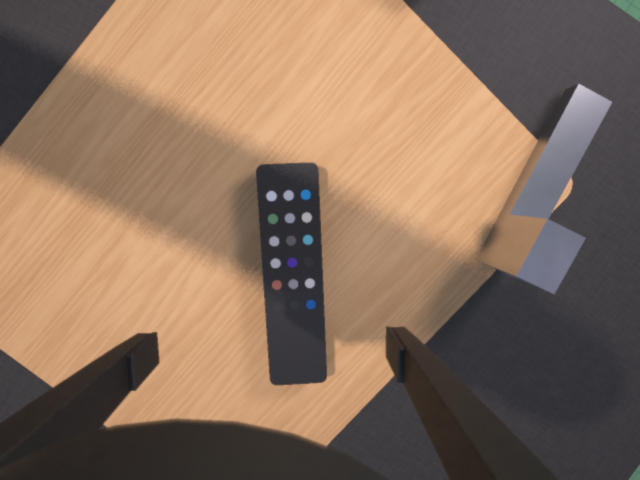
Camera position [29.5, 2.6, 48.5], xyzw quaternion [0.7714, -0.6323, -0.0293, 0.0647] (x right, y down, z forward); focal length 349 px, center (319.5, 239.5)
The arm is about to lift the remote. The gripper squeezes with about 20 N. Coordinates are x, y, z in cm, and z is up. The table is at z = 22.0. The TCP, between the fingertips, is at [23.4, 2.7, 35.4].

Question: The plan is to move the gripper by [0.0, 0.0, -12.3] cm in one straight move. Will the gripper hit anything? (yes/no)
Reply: no

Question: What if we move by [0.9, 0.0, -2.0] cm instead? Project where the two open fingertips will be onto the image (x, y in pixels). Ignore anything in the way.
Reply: [180, 309] and [379, 304]

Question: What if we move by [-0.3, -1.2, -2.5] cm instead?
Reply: [206, 334] and [396, 329]

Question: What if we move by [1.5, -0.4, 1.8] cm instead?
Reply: [154, 331] and [416, 325]

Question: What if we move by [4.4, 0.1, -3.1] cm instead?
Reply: [199, 228] and [390, 225]
